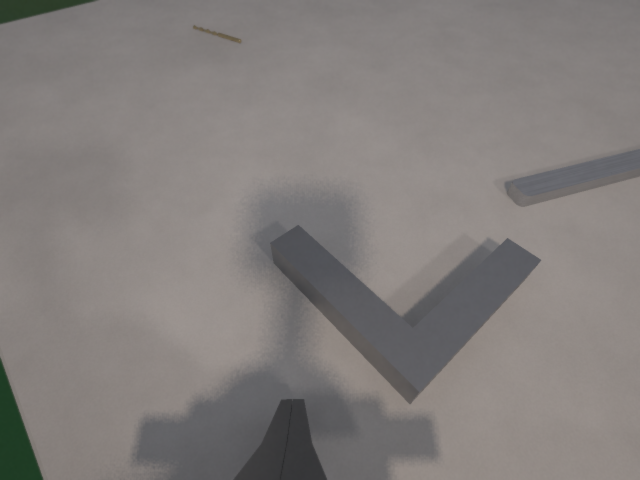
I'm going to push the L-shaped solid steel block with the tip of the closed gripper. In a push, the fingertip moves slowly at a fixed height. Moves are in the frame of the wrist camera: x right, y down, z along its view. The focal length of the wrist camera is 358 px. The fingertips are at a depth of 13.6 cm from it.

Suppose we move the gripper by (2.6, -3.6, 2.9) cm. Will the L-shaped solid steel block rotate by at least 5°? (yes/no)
yes
